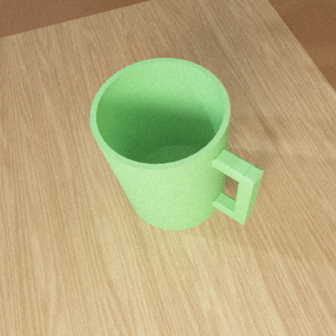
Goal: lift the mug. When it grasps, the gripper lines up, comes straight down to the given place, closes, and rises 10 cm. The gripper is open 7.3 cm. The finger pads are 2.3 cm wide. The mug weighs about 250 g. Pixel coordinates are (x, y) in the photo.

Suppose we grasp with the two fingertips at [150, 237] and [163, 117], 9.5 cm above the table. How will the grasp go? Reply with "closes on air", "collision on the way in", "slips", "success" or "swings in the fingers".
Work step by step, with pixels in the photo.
Way in: clear.
The fingers overlap it by 0.5 cm from their tips.
Width at the pads: 0.5 cm
Once gripped, the pads press on it about 5° from head-on.
Weight: about 250 g
Center of mass: [178, 162], 3.5 cm horizontally from the middle of where it's gripped
The pads can hold that.
Answer: success
